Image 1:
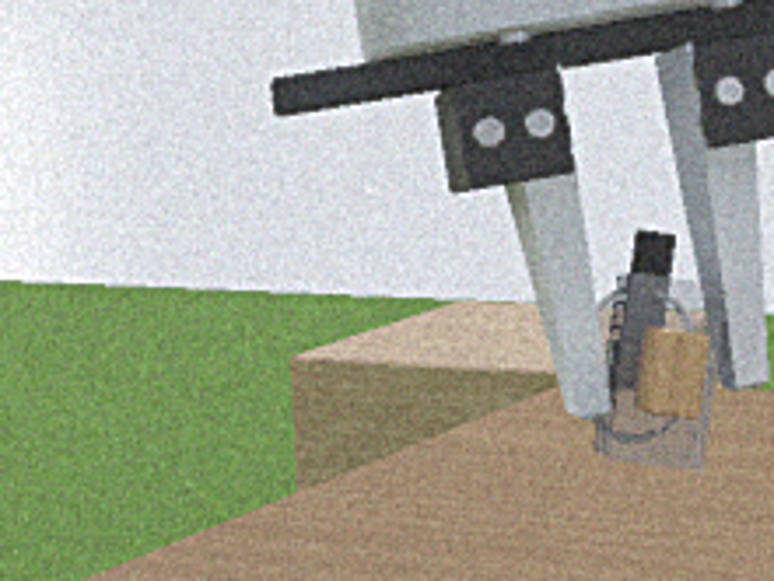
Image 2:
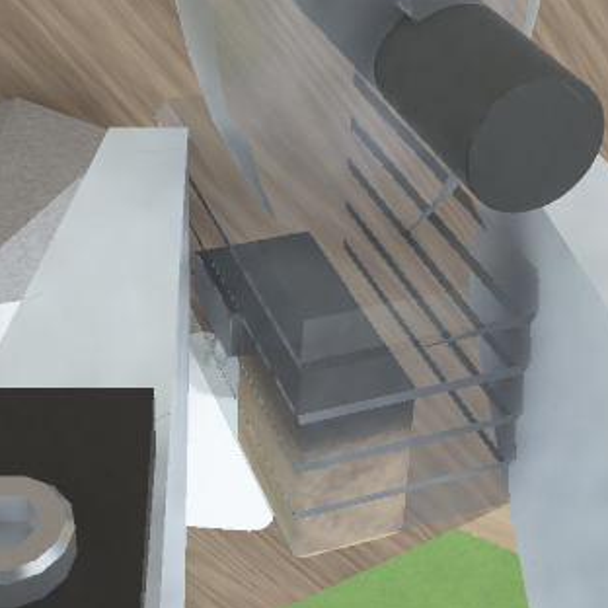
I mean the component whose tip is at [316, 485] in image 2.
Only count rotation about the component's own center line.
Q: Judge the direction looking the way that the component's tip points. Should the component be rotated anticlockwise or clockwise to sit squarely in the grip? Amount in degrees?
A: Clockwise, 18 degrees
